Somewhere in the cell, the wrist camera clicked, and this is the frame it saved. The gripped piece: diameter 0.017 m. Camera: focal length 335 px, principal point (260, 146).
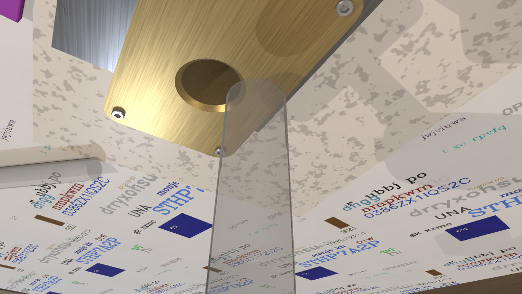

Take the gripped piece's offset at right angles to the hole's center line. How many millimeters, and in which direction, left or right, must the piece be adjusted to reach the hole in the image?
14.0 mm, left

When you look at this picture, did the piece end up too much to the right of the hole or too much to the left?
right

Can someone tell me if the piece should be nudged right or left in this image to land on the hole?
It should be nudged left.

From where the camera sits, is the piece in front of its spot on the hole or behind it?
in front

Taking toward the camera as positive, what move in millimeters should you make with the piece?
-9.0 mm
